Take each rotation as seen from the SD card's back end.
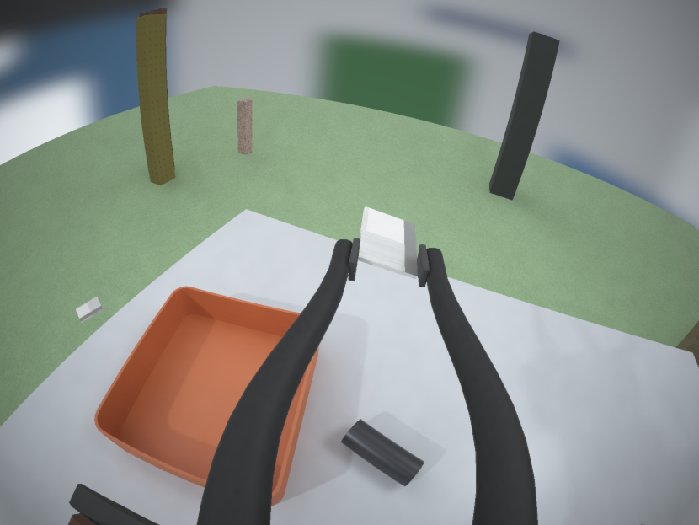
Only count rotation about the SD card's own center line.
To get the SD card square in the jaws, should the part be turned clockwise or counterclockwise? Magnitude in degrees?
counterclockwise, 17°

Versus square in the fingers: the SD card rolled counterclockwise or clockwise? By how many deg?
clockwise, 17°

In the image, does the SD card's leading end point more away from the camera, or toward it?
away
